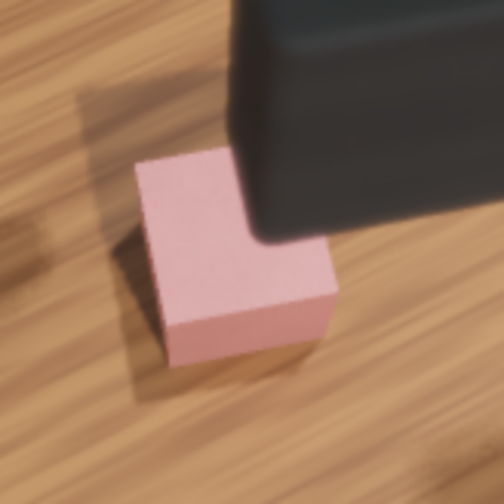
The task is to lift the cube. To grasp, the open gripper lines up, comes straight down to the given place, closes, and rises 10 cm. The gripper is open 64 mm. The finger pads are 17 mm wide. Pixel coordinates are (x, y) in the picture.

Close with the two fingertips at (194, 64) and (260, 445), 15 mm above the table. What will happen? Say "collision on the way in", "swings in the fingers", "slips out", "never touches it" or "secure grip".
secure grip
